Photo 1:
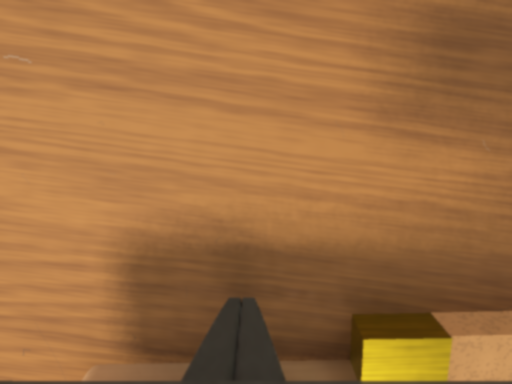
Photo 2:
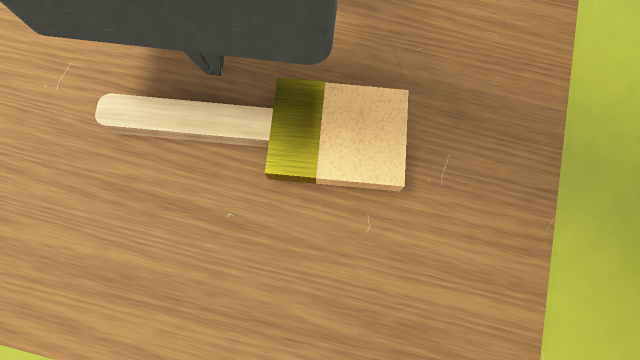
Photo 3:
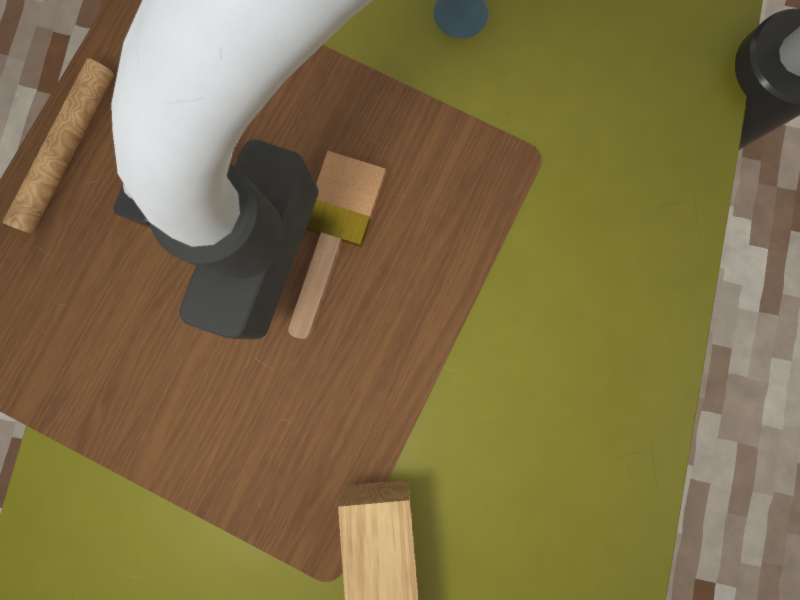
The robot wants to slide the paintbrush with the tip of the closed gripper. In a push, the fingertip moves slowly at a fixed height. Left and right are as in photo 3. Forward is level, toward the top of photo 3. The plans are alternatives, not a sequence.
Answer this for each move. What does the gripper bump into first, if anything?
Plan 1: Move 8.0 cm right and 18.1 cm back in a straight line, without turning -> The paintbrush
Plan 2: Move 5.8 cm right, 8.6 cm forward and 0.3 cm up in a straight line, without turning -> The paintbrush
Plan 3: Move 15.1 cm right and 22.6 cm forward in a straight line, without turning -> The paintbrush
